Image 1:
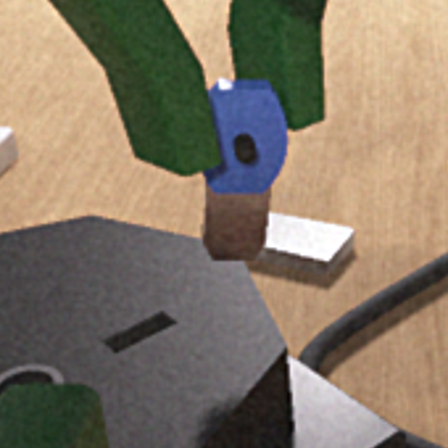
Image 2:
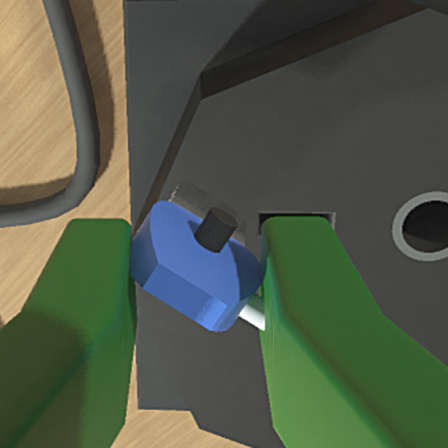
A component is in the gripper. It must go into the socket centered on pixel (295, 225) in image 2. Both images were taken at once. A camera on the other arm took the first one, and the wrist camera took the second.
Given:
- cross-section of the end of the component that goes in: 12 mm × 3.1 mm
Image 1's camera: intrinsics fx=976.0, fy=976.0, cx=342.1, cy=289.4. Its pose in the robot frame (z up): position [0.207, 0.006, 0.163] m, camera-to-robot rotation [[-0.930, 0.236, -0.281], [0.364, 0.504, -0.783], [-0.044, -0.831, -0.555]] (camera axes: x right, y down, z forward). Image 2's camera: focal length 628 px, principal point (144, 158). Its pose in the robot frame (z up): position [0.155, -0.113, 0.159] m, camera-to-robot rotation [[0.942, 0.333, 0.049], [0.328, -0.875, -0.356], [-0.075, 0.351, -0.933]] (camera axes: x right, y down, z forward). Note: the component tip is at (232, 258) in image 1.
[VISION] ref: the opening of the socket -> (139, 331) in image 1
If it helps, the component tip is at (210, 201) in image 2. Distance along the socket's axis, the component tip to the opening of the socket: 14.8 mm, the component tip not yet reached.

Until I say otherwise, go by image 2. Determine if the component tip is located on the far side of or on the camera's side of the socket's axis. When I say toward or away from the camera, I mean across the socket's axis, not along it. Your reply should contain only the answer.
Camera's side
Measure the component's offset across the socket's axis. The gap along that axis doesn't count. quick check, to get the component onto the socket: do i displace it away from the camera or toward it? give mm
away from the camera, 14.9 mm
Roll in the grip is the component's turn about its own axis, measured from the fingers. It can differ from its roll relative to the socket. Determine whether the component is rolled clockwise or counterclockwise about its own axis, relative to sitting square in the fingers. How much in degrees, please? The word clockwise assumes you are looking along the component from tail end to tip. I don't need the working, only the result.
32° clockwise
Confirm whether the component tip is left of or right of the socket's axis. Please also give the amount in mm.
13.5 mm left
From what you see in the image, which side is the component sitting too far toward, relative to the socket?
The left
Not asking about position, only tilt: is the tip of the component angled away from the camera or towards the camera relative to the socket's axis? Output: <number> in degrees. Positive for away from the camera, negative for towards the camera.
+9
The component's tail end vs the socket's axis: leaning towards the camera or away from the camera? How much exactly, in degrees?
9° towards
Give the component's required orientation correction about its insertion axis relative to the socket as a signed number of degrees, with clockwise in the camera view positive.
-30°
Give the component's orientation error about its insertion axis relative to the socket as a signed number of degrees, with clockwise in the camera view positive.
30°
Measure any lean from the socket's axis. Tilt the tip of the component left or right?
Left
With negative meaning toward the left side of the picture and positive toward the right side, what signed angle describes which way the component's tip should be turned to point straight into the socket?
-4°
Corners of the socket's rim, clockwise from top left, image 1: (103, 341), (161, 312), (175, 322), (116, 351)
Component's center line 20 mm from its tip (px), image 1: (239, 166)
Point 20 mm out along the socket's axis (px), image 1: (122, 245)
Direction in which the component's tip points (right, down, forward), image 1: [-0.12, 0.81, 0.58]
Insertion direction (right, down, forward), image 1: [0.04, 0.83, 0.55]
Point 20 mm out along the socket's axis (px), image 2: (313, 282)
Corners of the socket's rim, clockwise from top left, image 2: (259, 213), (333, 214), (331, 237), (258, 236)
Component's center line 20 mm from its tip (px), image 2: (198, 244)
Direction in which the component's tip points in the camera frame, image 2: [0.18, -0.22, 0.96]
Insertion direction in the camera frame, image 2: [0.07, -0.35, 0.93]
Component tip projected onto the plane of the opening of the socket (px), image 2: (208, 168)
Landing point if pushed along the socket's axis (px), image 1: (240, 321)
